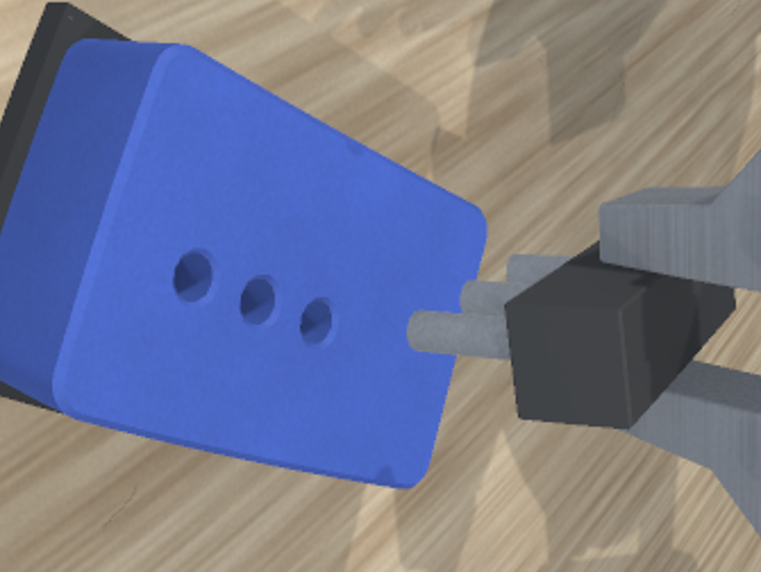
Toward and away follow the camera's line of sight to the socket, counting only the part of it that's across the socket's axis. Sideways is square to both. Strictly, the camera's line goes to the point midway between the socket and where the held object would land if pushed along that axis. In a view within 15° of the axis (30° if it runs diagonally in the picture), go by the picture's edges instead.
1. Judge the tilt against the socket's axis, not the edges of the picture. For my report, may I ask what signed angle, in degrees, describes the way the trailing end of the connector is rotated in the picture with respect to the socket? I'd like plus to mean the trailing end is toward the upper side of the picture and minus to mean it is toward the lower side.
+6°

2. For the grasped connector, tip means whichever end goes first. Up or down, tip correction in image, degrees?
Up 6°

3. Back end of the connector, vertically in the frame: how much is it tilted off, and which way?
6°, up

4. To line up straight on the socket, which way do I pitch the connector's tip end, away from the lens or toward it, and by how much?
Away from the lens, 7°

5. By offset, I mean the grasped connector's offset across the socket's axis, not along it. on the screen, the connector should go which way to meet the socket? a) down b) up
a

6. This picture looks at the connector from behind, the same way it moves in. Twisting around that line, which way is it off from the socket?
Counterclockwise.

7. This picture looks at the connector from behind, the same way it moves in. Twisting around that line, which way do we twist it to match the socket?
Clockwise.

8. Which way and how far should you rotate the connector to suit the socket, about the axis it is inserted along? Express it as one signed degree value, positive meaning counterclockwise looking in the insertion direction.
-30°

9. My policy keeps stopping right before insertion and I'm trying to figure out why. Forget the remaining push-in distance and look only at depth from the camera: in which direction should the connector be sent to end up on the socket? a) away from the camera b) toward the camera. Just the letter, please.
b

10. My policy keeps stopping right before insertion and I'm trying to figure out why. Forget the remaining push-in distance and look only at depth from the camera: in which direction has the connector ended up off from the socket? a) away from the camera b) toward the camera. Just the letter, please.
a

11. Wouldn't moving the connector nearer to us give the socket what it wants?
Yes
